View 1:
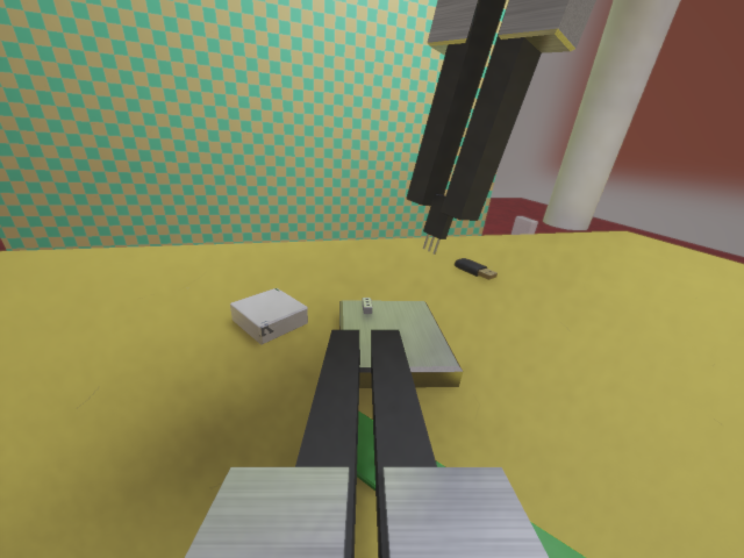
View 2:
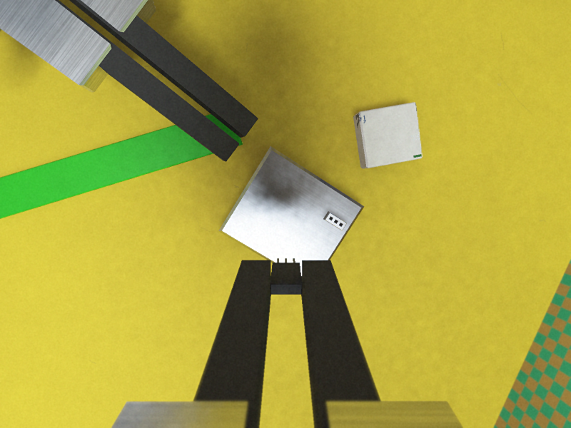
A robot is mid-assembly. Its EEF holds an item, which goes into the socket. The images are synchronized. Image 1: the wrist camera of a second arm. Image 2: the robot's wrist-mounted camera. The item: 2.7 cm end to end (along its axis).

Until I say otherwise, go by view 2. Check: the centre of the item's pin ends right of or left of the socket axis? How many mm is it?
33 mm left

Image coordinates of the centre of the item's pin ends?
[286, 259]

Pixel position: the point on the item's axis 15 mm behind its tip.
[286, 274]

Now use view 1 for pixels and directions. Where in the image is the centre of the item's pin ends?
[429, 251]

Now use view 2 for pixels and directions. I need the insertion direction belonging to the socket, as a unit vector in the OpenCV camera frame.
[-0.07, -0.12, 0.99]

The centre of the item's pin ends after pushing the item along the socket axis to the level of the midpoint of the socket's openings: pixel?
[280, 240]

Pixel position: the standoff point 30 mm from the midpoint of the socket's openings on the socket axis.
[350, 230]

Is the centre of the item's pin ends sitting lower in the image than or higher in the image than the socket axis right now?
lower

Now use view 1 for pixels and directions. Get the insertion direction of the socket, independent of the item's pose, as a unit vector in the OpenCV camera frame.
[-0.06, 0.89, 0.44]

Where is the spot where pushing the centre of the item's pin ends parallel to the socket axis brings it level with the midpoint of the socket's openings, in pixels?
[417, 321]

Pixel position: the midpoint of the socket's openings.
[367, 301]

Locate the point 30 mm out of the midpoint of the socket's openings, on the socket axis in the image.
[371, 256]

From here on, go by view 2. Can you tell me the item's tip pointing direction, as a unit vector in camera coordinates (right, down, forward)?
[0.00, -0.25, 0.97]

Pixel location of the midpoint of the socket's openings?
[336, 221]

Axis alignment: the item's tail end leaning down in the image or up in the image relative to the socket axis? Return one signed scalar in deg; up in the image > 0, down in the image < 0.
-8

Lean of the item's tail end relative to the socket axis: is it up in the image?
no

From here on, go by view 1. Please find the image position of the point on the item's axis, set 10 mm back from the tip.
[435, 232]

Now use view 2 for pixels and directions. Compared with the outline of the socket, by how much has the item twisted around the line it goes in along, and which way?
Anticlockwise, 32°.

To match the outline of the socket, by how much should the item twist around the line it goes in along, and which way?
Clockwise, 32°.

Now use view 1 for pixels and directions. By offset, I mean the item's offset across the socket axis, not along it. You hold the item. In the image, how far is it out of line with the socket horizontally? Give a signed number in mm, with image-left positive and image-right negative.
-30 mm

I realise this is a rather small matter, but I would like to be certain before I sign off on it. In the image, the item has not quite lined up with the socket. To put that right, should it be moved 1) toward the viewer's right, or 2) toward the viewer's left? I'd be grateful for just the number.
2

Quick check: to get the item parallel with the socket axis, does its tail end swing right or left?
left

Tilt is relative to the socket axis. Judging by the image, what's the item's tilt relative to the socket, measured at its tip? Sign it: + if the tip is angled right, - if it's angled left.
-8°
